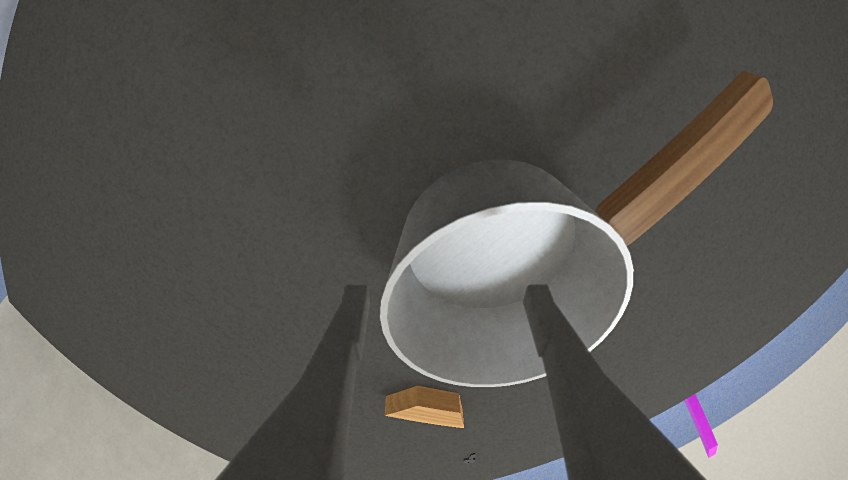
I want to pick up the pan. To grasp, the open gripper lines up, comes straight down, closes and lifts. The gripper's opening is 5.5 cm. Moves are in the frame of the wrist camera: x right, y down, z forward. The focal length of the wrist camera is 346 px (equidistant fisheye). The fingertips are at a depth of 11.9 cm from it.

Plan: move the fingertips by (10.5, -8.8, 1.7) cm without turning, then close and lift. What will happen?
A finger hits the pan on the way in.

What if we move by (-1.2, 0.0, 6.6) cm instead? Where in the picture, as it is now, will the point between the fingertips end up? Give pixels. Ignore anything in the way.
(416, 275)

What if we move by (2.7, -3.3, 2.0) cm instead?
(510, 205)

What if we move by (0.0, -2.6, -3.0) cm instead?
(456, 212)

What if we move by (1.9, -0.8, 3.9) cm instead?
(482, 263)

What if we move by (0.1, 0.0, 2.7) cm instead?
(445, 285)

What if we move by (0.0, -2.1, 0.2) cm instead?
(448, 234)

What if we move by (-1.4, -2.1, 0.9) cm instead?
(407, 234)
